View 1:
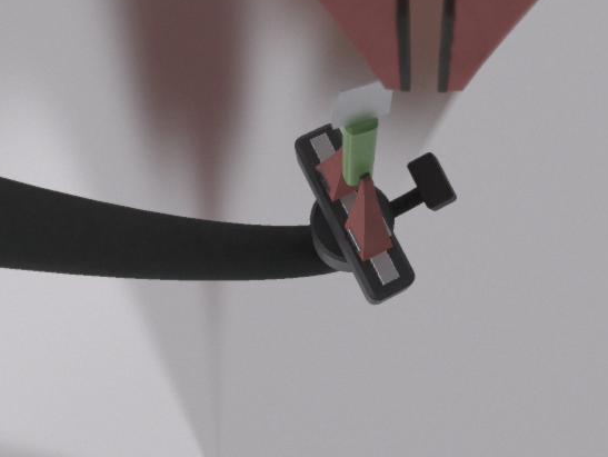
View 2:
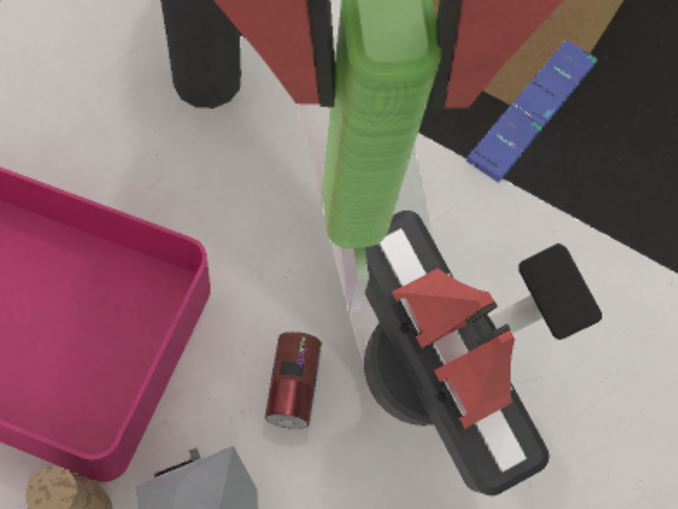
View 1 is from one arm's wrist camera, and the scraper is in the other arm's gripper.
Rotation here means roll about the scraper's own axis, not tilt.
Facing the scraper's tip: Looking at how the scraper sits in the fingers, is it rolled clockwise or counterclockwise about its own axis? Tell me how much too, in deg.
clockwise, 9°
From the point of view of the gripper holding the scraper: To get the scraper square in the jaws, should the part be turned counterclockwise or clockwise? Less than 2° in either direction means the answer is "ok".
clockwise
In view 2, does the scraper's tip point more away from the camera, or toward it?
away
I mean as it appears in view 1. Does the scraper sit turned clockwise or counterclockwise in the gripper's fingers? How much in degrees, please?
clockwise, 9°
